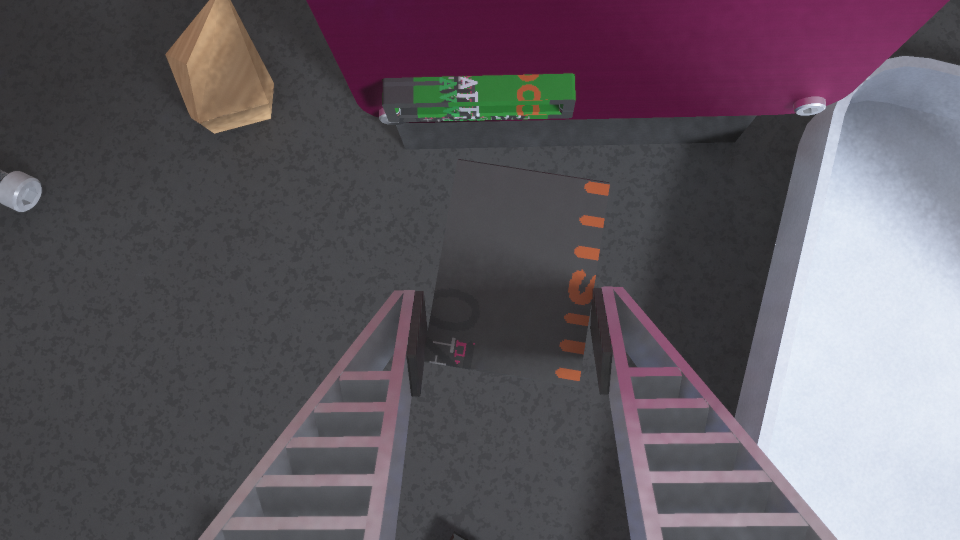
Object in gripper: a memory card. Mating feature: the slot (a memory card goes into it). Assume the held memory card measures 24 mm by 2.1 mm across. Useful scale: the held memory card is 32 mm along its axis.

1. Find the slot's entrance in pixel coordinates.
(479, 111)
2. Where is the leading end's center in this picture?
(533, 171)
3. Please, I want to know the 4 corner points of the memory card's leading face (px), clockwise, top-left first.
(457, 158), (610, 182), (608, 184), (458, 161)
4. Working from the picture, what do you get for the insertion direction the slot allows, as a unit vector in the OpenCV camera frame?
[-0.01, -0.98, 0.18]
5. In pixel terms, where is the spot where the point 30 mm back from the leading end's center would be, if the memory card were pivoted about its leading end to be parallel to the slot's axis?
(537, 363)
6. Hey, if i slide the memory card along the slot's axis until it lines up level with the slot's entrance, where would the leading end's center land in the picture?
(532, 113)
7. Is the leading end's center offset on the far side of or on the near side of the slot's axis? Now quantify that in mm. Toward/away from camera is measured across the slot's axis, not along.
far side, 1.5 mm
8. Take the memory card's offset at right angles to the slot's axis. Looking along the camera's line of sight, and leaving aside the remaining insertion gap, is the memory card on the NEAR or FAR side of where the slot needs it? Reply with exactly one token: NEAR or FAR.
FAR
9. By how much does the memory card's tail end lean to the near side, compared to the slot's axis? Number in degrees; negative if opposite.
-4.2
